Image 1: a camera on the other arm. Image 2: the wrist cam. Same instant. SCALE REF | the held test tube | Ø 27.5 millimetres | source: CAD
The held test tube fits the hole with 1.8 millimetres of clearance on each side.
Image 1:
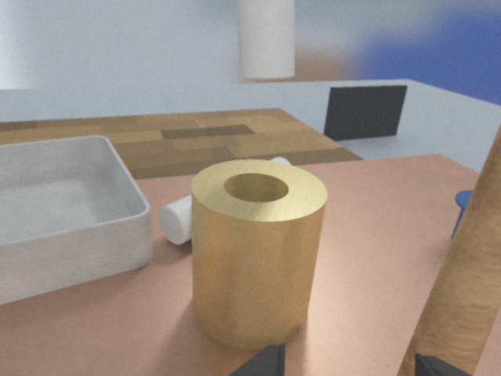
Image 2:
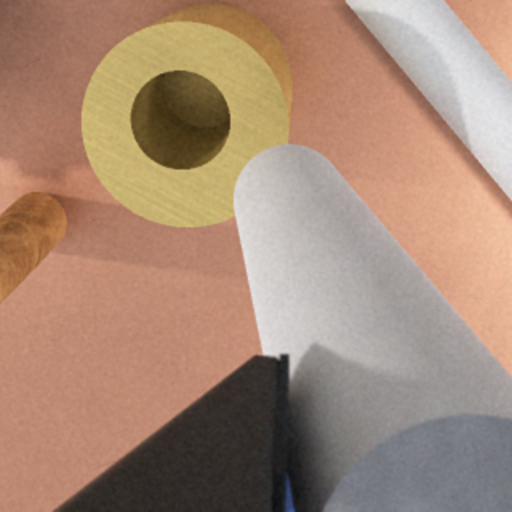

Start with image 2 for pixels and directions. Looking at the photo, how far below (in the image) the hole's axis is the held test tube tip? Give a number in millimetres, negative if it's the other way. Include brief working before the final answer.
Tip at (288, 198), hole at (180, 120)
Gap along the axis ≈ 44.0 mm
Pushed straight in, it lands at (291, 152)
Its miss has a component of 28.9 px toward the bottom of the picture
Scale that way ≈ 3.21 px/mm
Offset = 28.9 / 3.21 = 9.0 mm
Answer: 9.0
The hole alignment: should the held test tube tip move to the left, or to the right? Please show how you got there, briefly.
Tip at (288, 198), hole at (180, 120)
Gap along the axis ≈ 44.0 mm
Pushed straight in, it lands at (291, 152)
Its miss has a component of 111.4 px to the right
Scale that way ≈ 3.27 px/mm
Offset = 111.4 / 3.27 = 34.1 mm
Answer: Left
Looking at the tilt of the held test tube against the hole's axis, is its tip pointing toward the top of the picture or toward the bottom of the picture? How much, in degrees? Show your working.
Tip at (288, 198)
50 mm back along its center line: (321, 267)
If it were straight, that would be at (283, 284)
The difference has a component of 17.7 px toward the top of the picture
At about 5.2 px/mm, that's 17.7 / 5.2 = 3.4 mm
Its tail end leans asin(3.4 / 50) = 4° that way, so its tip points toward the bottom of the picture
Answer: Down, 4°
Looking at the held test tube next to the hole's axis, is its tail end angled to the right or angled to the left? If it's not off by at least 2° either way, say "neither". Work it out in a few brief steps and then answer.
Tip at (288, 198)
50 mm back along its center line: (321, 267)
If it were straight, that would be at (283, 284)
The difference has a component of 38.3 px to the right
At about 5.45 px/mm, that's 38.3 / 5.45 = 7.0 mm
Its tail end leans asin(7.0 / 50) = 8° that way, so its tip points to the left
Answer: Right
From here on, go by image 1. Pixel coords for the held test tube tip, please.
(266, 78)
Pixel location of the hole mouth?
(256, 186)
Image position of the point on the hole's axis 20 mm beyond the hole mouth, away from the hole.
(259, 147)
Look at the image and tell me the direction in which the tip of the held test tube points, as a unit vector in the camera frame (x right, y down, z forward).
[0.03, 0.94, 0.33]
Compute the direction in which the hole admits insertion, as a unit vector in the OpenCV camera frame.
[-0.06, 0.89, 0.45]
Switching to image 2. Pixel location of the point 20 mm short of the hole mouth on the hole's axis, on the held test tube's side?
(169, 136)
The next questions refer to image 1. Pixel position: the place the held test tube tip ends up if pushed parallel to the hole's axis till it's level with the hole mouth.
(260, 158)
